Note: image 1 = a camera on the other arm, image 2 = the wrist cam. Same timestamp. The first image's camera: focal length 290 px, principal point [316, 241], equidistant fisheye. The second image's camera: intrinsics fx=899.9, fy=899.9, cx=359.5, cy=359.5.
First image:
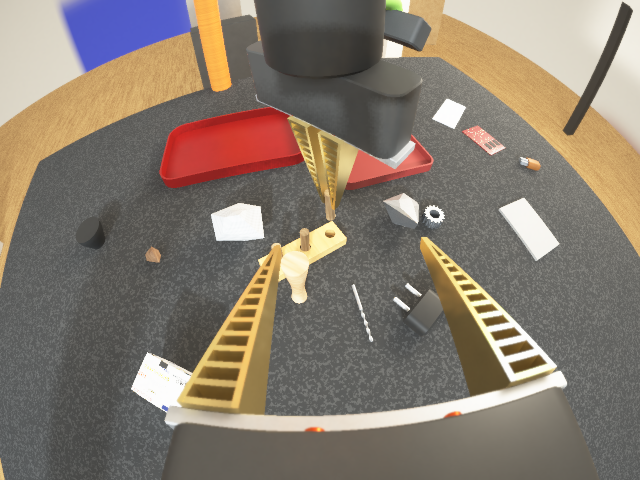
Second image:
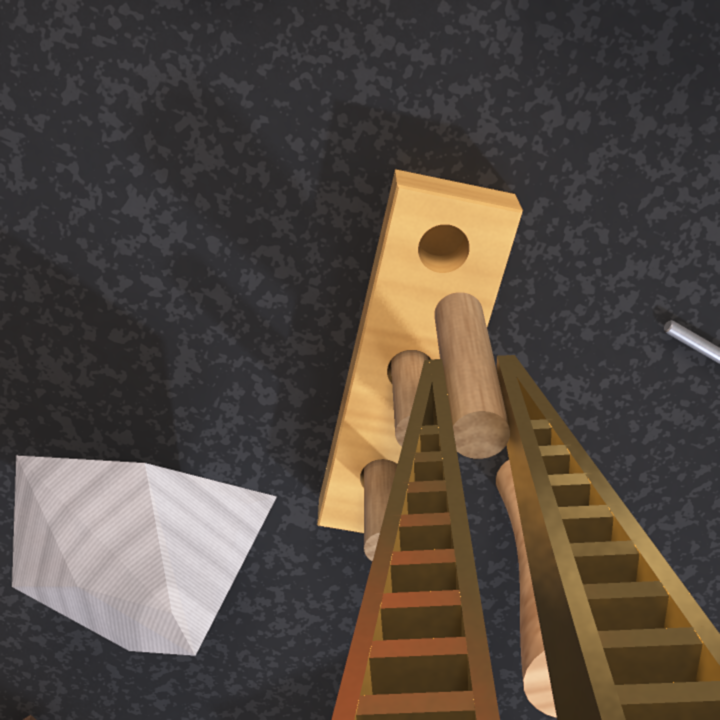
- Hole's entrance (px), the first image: [330, 233]
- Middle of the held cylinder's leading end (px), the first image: [330, 216]
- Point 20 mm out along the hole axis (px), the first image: [330, 221]
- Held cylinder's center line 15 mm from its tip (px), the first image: [330, 207]
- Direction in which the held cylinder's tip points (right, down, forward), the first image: [0.06, 0.49, 0.87]
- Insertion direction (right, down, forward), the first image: [0.00, 0.54, 0.84]
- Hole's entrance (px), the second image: [443, 248]
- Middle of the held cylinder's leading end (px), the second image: [458, 313]
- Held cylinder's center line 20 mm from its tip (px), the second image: [469, 375]
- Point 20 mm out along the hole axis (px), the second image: [452, 286]
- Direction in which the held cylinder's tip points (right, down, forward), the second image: [0.00, -0.54, 0.84]
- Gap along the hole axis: 29.5 mm
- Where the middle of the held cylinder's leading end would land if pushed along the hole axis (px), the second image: [445, 254]
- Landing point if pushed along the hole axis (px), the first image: [329, 234]

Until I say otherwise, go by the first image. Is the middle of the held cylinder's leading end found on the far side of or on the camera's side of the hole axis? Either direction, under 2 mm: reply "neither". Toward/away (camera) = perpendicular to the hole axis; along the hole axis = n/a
neither

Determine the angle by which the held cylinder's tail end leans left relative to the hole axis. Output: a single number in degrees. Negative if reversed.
3.2

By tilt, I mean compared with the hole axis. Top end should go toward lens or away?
away
